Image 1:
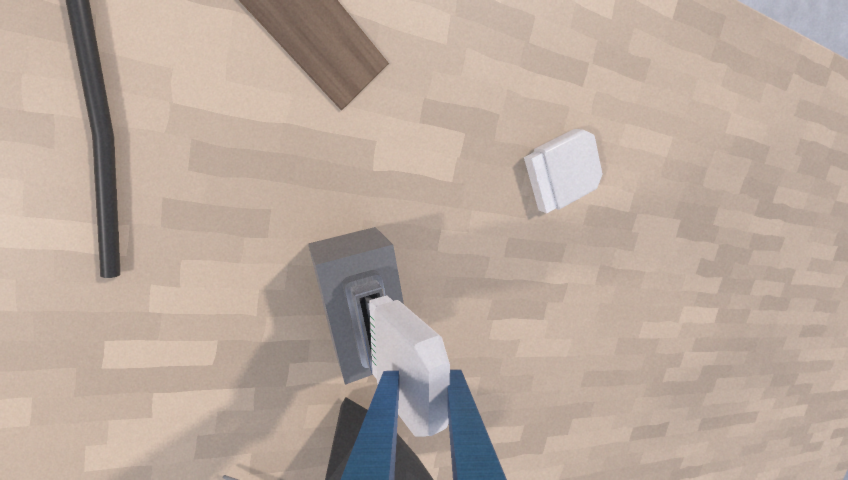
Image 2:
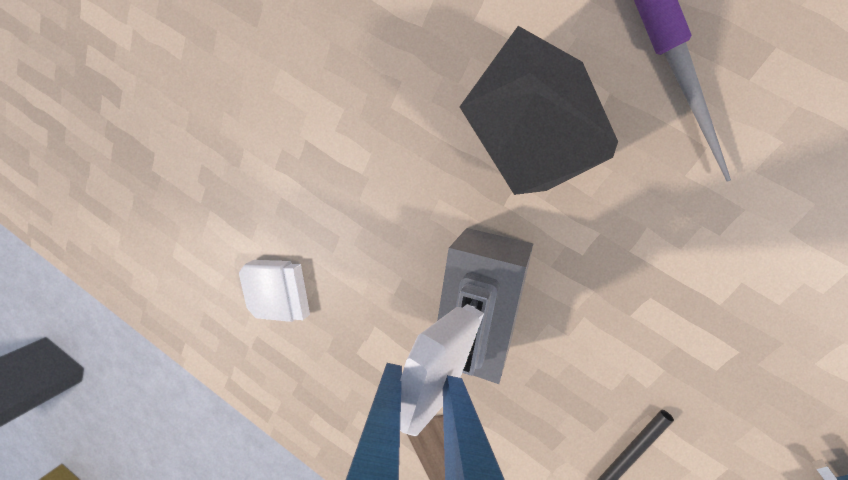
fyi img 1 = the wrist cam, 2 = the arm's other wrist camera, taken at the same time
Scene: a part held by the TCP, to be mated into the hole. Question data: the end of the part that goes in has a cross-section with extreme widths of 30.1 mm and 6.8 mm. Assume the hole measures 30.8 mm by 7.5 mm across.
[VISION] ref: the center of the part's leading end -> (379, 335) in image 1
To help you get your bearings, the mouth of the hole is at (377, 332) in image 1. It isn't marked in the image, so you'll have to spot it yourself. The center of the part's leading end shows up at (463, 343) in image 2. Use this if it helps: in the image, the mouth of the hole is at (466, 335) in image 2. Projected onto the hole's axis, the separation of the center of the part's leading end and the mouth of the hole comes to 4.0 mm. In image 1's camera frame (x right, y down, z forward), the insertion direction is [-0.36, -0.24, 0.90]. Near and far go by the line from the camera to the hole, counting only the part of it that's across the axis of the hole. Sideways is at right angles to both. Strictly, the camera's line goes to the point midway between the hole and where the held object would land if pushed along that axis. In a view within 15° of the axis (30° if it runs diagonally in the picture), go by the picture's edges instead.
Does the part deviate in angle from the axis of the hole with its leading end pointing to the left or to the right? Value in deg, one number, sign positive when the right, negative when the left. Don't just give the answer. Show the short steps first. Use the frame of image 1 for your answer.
Leading end at (379, 335)
30 mm back along its center line: (424, 383)
If it were straight, that would be at (405, 384)
The difference has a component of 17.0 px to the right
At about 3.48 px/mm, that's 17.0 / 3.48 = 4.9 mm
Its tail end leans asin(4.9 / 30) = 9° that way, so its leading end points to the left
Answer: -9
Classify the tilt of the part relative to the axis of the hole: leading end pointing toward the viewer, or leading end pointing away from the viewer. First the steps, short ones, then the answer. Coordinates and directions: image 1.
If it were straight, the part would be seen about 33° from end-on
It's seen about 41° from end-on
Its tail end leans 41 - 33 = 8° away from the viewer, so its leading end points toward the viewer
Answer: toward
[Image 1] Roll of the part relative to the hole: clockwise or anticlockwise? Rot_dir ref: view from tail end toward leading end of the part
clockwise
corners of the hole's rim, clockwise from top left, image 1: (359, 298), (379, 292), (393, 364), (374, 370)
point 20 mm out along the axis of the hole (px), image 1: (392, 361)
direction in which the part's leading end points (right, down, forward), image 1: [-0.54, -0.27, 0.80]
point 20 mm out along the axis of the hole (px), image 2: (451, 366)
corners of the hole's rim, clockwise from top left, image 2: (463, 295), (483, 301), (469, 372), (450, 366)
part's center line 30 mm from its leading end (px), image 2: (421, 383)
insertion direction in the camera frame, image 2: [0.34, -0.27, 0.90]
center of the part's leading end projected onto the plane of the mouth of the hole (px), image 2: (465, 337)
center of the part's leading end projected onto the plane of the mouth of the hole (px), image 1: (376, 329)
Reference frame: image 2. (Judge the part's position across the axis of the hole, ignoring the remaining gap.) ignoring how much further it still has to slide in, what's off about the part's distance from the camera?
it's too far
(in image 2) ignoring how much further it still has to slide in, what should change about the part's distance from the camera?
make it closer
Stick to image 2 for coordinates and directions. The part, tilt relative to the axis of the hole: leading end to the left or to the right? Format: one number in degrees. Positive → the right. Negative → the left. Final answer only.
12
